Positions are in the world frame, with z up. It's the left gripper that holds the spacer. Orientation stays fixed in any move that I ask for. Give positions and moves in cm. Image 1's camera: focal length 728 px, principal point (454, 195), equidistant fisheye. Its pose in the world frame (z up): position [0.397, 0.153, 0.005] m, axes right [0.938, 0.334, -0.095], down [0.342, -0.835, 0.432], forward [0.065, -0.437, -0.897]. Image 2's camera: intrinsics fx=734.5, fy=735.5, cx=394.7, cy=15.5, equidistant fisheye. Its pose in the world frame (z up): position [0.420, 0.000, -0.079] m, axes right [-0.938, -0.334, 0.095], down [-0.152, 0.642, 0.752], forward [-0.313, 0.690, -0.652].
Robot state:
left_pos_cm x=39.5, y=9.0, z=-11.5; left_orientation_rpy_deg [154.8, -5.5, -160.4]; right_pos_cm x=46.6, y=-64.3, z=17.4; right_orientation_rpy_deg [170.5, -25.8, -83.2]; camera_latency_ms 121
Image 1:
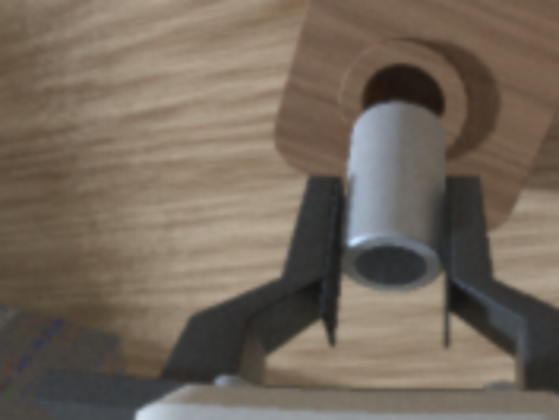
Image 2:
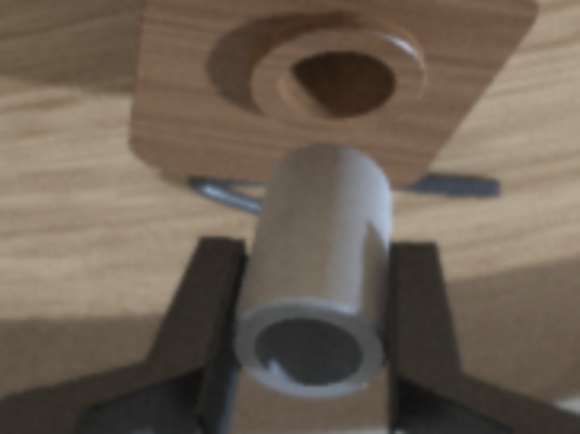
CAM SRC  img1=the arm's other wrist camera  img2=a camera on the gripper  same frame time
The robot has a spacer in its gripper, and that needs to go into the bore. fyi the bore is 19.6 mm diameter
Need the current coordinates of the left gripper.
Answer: x=39.5, y=9.0, z=-11.5

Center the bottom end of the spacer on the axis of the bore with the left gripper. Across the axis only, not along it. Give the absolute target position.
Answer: x=39.3, y=8.9, z=-11.5
